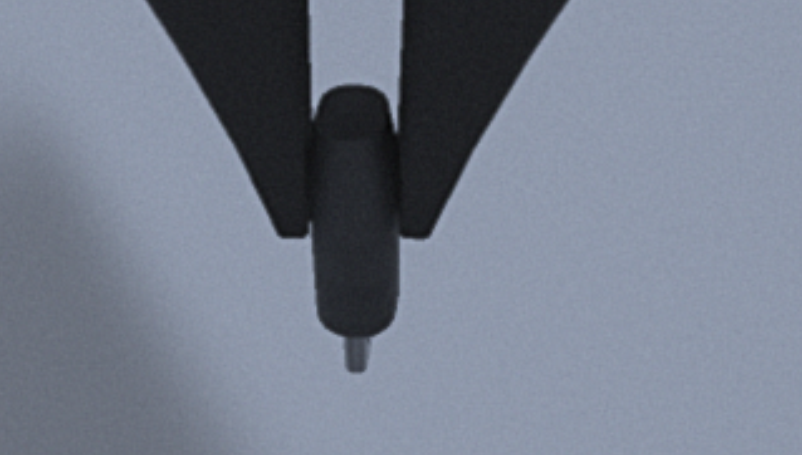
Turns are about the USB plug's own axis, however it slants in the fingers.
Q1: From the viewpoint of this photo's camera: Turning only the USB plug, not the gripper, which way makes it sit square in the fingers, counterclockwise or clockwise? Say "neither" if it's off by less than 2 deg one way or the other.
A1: Counterclockwise
